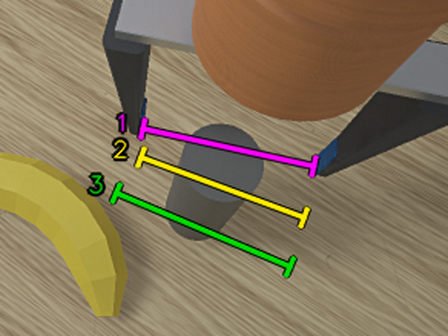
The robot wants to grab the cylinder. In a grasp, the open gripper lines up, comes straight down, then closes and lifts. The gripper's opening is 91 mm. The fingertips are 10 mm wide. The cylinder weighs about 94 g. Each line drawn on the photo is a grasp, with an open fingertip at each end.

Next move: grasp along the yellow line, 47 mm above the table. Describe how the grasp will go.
It's held firmly, and lifts cleanly.
